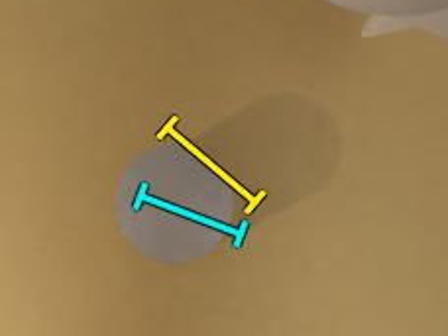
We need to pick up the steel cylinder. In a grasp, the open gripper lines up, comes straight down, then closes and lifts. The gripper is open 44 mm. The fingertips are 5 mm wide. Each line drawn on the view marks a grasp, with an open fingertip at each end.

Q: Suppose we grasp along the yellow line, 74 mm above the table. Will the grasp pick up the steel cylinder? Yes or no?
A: No
